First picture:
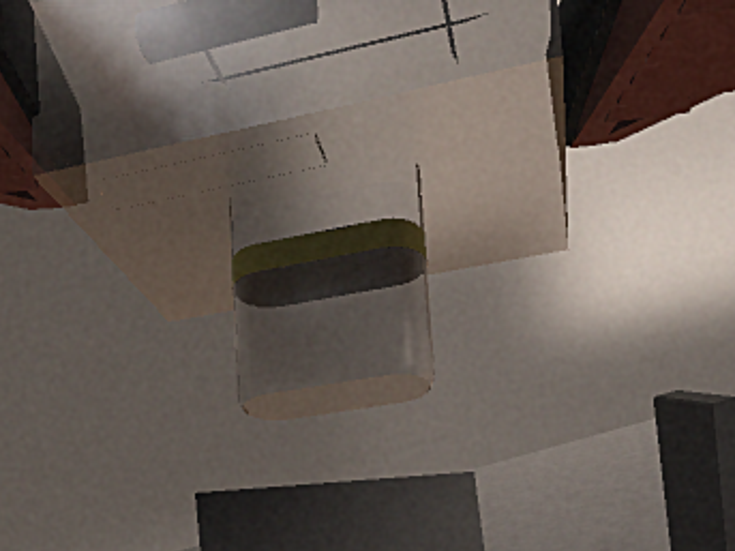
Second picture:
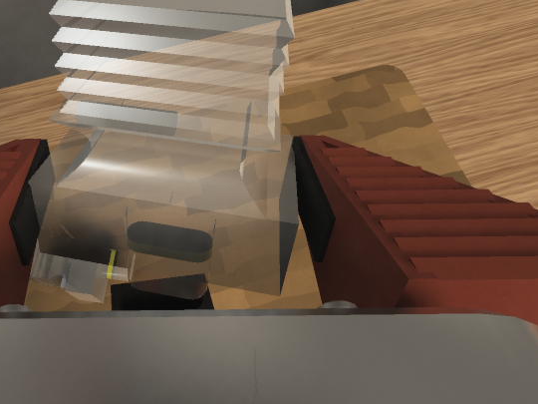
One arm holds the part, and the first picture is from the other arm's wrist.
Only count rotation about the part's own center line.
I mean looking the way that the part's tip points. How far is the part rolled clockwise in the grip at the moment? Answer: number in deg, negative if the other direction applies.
12
